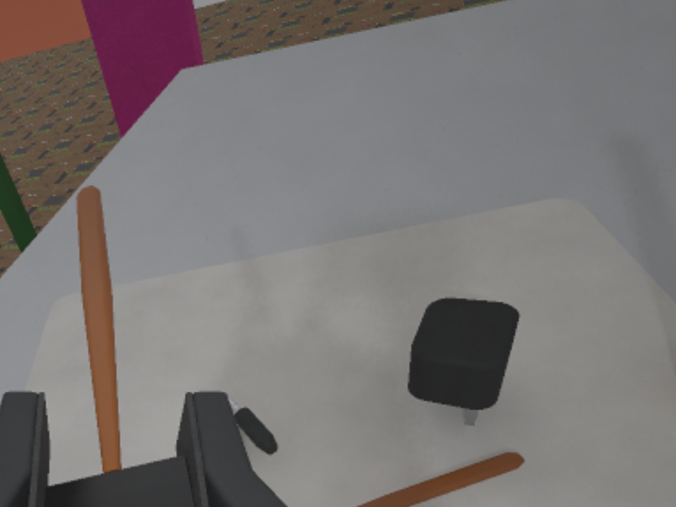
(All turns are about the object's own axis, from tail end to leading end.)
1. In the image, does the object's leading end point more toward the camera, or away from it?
Away

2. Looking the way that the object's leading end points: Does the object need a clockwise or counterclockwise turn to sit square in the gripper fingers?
Clockwise

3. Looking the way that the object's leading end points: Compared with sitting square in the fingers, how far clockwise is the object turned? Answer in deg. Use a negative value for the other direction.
-19

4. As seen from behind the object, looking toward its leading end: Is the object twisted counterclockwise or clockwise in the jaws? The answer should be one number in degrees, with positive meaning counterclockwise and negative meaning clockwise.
19
